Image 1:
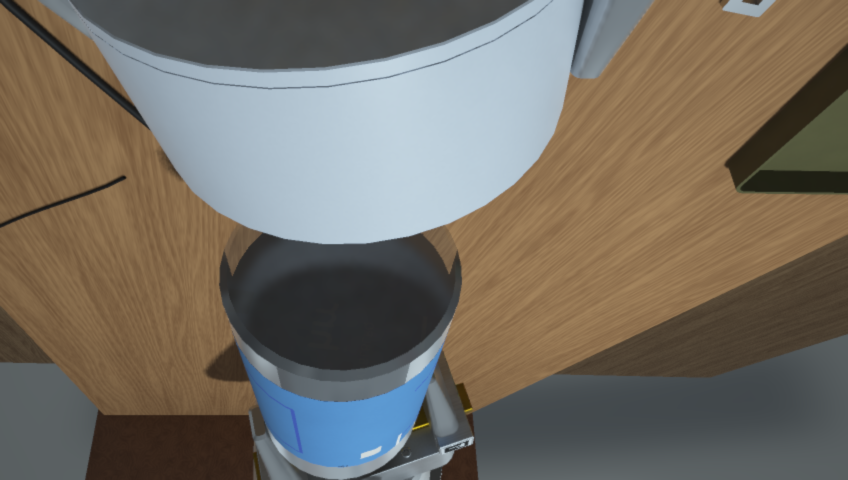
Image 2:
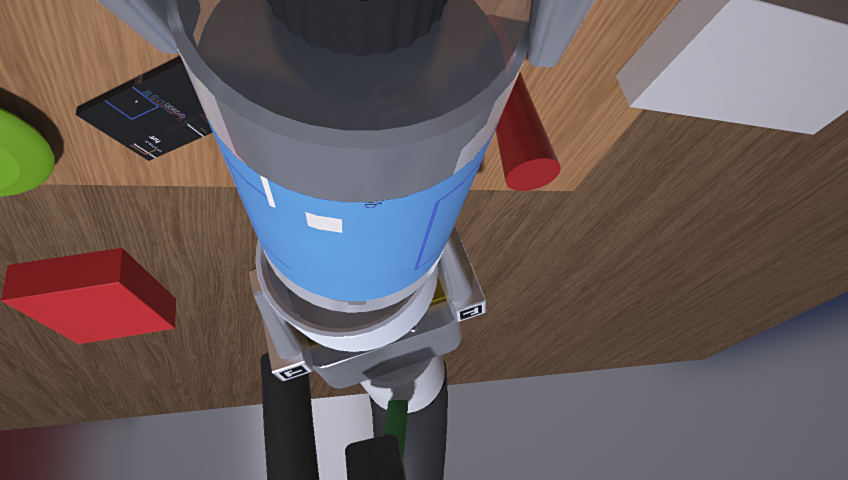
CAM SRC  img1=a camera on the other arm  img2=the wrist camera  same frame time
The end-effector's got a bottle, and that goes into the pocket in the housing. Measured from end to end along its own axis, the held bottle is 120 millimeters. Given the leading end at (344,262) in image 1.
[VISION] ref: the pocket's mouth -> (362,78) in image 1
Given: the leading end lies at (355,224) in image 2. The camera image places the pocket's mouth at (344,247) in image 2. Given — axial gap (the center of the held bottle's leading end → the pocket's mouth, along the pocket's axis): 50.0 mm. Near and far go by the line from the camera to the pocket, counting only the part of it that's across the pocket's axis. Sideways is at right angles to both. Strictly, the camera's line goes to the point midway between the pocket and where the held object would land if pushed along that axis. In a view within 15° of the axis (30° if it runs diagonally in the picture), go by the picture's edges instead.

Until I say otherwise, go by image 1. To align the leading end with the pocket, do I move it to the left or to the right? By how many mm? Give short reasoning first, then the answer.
Leading end at (344,262), pocket at (362,78)
Gap along the axis ≈ 50.0 mm
Pushed straight in, it lands at (299,125)
Its miss has a component of 72.8 px to the left
Scale that way ≈ 5.24 px/mm
Offset = 72.8 / 5.24 = 13.9 mm
Answer: right, 13.9 mm
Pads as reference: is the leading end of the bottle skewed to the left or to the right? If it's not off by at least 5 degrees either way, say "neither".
right
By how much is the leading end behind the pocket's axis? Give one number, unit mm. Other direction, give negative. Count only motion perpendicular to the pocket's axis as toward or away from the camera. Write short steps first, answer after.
Image 1: leading end at (344,262), pocket at (362,78)
Image 2: leading end at (355,224), pocket at (344,247)
Let g be the gap along the axis, d the offset away from image 1's camera, and s the offset to the right in image 1
s ≈ -13.9 mm
In image 1 it looks 44.3 mm out along the axis: 0.76 g - 0.65 d - 0.05 s = 44.3
In image 2 it looks 5.1 mm out along the axis: 0.38 g + 0.78 d + 0.5 s = 5.1
Solving: g = 49.8 mm, d = -8.8 mm
Answer: -8.8
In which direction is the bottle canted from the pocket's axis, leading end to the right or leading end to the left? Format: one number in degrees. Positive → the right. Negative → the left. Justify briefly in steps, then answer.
Leading end at (344,262)
50 mm back along its center line: (343,341)
If it were straight, that would be at (369,339)
The difference has a component of 26.1 px to the left
At about 3.05 px/mm, that's 26.1 / 3.05 = 8.6 mm
Its back end leans asin(8.6 / 50) = 10° that way, so its leading end points to the right
Answer: +10
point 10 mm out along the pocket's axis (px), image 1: (369,115)
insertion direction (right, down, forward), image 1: [-0.05, -0.55, -0.84]
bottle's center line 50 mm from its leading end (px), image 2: (355,152)
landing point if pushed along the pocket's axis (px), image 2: (375,267)
